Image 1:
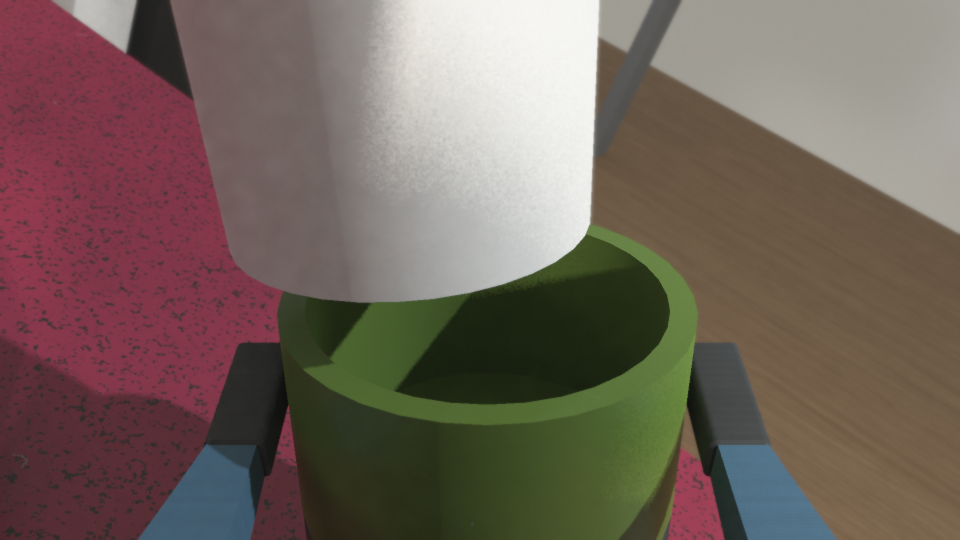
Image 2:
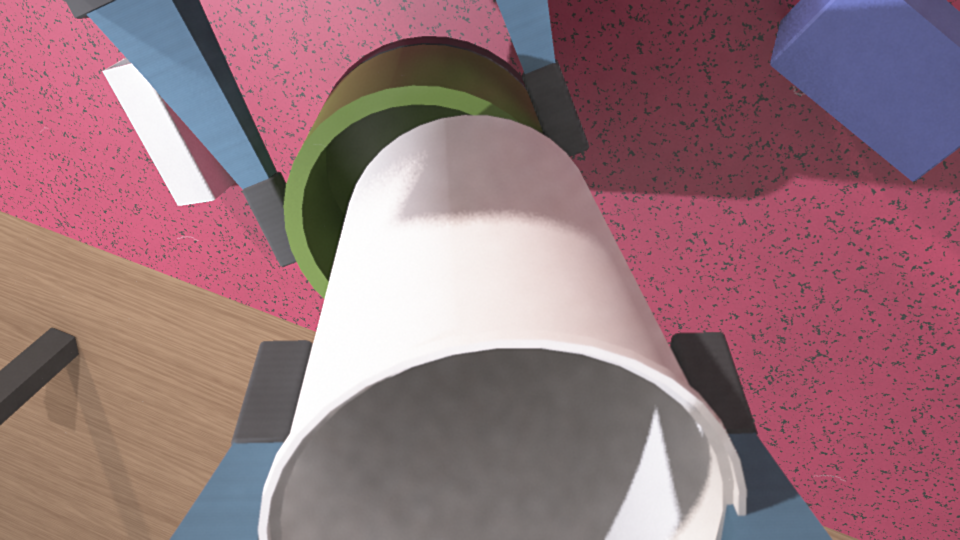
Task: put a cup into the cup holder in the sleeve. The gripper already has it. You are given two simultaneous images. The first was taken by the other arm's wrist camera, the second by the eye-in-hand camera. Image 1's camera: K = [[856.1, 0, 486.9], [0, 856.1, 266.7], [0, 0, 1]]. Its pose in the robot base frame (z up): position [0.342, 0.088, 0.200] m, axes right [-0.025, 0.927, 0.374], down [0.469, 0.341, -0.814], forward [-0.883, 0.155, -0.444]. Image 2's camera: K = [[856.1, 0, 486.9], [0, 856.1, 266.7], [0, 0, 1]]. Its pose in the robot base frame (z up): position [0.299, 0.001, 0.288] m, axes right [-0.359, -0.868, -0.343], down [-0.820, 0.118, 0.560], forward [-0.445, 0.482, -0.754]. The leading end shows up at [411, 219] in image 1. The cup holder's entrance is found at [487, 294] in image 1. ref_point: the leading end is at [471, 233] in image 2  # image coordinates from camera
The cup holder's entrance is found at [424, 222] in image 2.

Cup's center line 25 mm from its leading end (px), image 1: [396, 55]
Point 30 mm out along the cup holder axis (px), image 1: [487, 113]
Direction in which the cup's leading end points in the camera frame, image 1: [0.05, 0.90, 0.43]
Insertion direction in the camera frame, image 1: [0.00, 0.88, 0.47]
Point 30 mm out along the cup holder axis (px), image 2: [415, 285]
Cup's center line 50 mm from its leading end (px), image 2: [486, 368]
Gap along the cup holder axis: 12.7 mm
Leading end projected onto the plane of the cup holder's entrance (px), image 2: [472, 209]
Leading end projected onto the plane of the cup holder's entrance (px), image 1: [415, 291]

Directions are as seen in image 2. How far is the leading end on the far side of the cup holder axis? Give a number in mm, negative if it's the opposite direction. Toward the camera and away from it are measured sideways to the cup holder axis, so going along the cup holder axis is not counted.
-4.4

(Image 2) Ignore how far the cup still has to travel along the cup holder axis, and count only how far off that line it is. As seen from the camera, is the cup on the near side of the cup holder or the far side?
near

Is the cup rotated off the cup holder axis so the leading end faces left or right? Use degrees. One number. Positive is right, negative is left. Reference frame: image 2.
-4

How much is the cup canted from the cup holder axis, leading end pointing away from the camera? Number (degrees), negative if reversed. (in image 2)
-1

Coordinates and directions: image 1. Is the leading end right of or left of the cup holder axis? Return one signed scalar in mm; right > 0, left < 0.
-11.6

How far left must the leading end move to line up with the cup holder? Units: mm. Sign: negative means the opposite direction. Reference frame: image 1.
-11.6
